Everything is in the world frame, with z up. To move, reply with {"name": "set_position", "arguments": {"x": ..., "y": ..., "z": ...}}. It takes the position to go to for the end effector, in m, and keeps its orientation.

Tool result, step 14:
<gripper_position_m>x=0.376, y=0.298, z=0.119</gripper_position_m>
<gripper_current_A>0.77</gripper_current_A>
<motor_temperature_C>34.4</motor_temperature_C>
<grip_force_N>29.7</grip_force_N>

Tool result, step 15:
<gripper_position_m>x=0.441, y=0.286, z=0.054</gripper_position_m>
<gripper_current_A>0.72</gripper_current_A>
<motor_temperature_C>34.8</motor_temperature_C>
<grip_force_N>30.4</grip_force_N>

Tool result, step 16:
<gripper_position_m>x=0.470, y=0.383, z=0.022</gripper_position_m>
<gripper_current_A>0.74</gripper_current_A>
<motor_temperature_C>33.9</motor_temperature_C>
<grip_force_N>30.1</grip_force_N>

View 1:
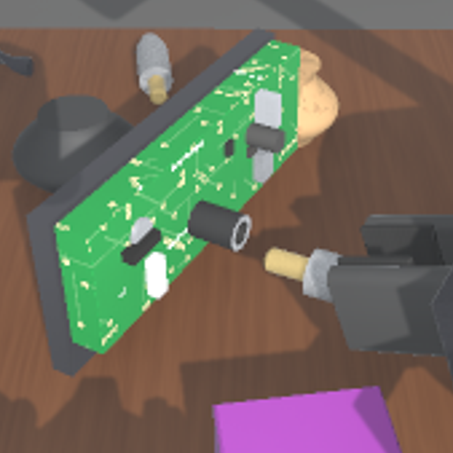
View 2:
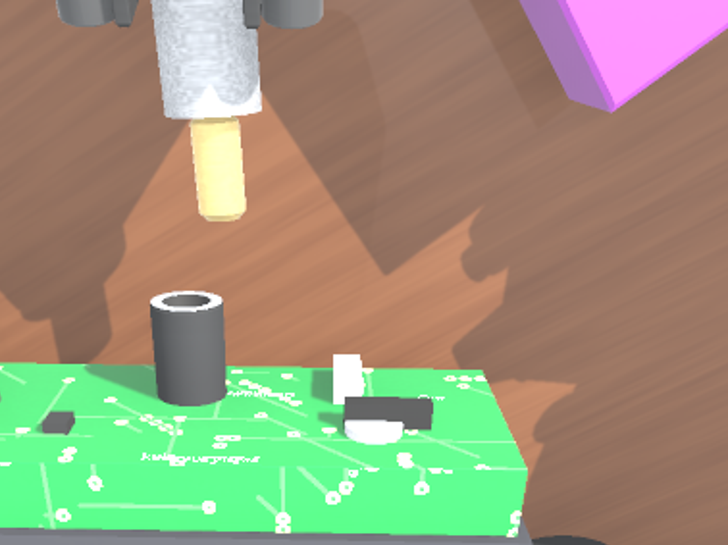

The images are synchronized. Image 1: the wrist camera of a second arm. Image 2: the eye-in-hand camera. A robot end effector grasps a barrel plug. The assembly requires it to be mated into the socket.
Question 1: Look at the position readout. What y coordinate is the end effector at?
0.383

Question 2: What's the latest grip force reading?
30.1 N
